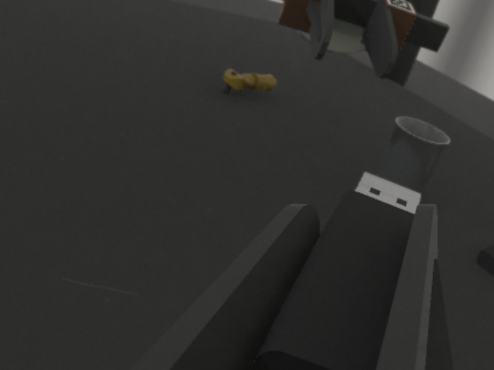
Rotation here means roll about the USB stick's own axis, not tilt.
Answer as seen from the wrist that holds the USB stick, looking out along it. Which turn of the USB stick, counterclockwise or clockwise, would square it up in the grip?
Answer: counterclockwise

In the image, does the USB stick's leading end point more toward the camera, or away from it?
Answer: away
